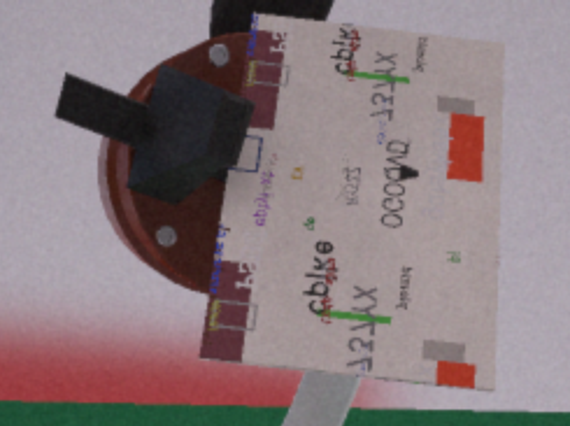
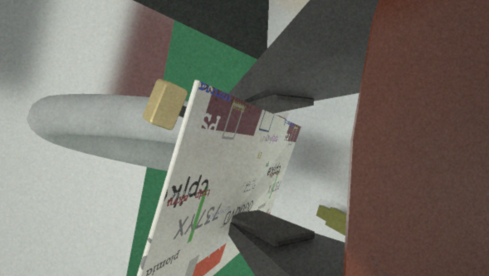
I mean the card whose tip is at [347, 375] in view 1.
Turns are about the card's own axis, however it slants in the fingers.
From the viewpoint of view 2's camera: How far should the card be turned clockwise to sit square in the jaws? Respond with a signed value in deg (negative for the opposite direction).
-20

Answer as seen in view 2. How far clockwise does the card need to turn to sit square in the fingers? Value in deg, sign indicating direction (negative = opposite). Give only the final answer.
-20

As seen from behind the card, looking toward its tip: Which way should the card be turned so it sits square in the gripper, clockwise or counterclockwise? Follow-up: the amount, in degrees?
counterclockwise, 20°
